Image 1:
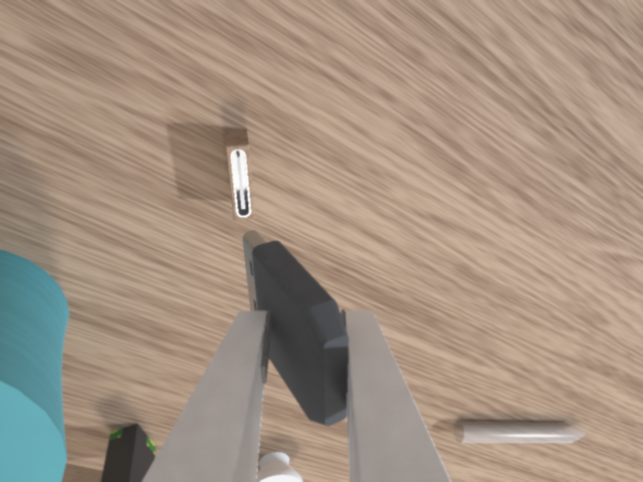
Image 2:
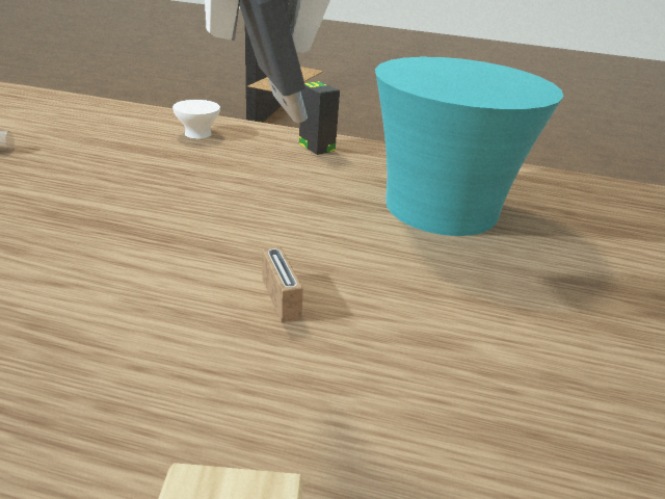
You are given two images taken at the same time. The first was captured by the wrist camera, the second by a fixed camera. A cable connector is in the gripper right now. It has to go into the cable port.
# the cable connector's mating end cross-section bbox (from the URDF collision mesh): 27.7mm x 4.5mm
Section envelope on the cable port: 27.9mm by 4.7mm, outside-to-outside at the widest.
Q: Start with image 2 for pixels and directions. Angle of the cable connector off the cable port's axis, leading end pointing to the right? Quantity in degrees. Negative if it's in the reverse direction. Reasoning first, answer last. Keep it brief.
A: Leading end at (289, 105)
30 mm back along its center line: (262, 13)
If it were straight, that would be at (292, 7)
The difference has a component of 29.6 px to the left
At about 3.39 px/mm, that's 29.6 / 3.39 = 8.7 mm
Its rear end leans asin(8.7 / 30) = 17° that way, so its leading end points to the right
Answer: +17
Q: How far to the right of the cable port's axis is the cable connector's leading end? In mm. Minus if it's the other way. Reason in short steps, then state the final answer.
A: Leading end at (289, 105), cable port at (281, 267)
Gap along the axis ≈ 70.8 mm
Pushed straight in, it lands at (284, 279)
Its miss has a component of 3.3 px to the right
Scale that way ≈ 2.47 px/mm
Offset = 3.3 / 2.47 = 1.3 mm
Answer: +1.3
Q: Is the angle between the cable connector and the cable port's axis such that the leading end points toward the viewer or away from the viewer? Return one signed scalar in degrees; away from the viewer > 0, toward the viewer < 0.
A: +9
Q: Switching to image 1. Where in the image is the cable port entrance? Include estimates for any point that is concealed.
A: (241, 184)
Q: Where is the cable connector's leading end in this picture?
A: (254, 276)
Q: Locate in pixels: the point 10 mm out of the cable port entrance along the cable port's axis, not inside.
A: (242, 197)
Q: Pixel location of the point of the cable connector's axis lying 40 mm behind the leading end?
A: (329, 373)
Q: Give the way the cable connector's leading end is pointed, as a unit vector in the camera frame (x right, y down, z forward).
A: [-0.47, -0.44, 0.76]
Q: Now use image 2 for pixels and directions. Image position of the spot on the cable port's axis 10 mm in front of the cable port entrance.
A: (282, 246)
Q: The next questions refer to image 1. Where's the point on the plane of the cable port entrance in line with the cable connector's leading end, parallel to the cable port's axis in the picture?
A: (242, 162)
